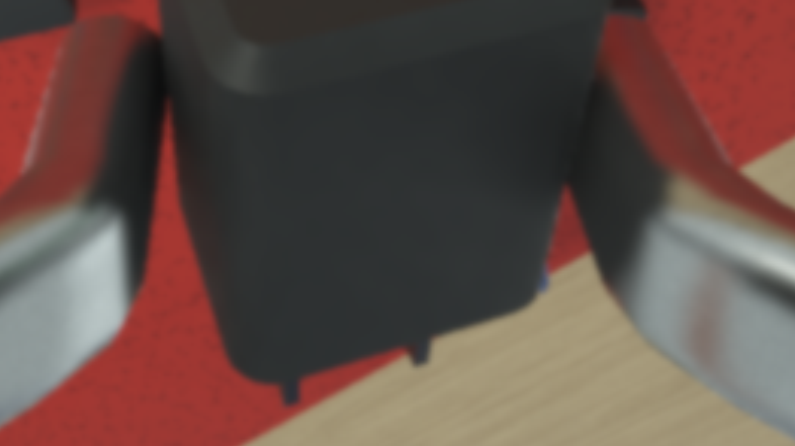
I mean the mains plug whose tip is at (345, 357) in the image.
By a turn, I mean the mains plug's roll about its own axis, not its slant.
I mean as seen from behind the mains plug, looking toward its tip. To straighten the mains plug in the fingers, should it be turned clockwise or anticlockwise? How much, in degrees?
17 degrees clockwise
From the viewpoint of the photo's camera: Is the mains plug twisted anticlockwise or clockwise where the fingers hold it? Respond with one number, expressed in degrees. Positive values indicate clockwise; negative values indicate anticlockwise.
-17
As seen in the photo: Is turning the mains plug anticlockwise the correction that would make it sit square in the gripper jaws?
No
